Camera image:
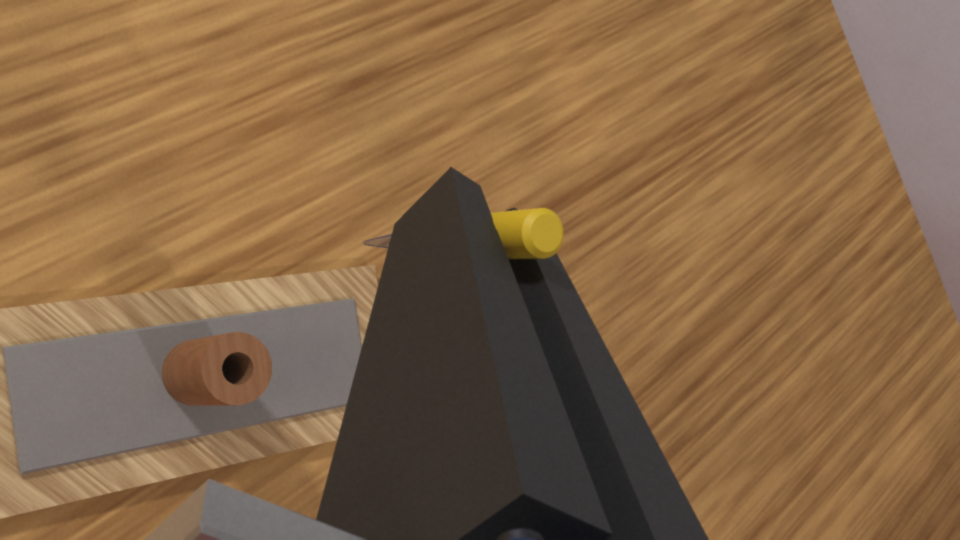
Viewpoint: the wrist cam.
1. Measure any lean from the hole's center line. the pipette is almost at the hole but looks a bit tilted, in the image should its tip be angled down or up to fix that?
its tip should be angled down.
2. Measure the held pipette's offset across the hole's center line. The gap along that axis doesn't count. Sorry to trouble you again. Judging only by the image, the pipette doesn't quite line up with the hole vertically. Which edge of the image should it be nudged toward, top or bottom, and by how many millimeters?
Bottom, 22.6 mm
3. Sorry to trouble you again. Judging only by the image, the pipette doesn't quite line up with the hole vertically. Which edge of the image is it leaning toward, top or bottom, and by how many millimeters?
Top, 22.6 mm
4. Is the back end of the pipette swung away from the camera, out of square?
No
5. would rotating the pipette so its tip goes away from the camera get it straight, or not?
no
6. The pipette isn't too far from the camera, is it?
Yes, it is.
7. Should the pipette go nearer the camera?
Yes
